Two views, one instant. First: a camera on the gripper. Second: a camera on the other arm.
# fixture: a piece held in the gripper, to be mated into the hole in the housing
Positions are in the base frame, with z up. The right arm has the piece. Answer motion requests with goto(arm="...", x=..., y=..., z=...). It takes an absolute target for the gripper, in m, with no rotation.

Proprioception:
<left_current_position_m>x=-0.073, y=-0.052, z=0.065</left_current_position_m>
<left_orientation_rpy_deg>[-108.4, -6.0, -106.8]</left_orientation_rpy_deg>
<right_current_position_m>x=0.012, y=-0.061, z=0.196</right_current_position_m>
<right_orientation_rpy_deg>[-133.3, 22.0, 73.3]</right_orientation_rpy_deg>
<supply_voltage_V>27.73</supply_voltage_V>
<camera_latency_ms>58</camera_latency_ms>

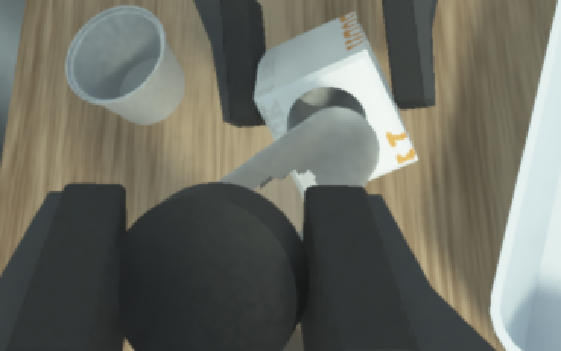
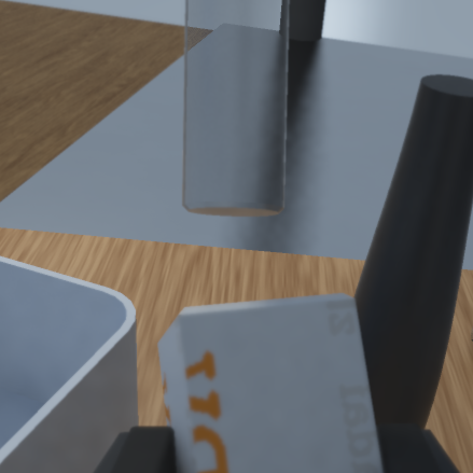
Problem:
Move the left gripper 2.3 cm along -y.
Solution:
goto(arm="left", x=-0.073, y=-0.075, z=0.065)
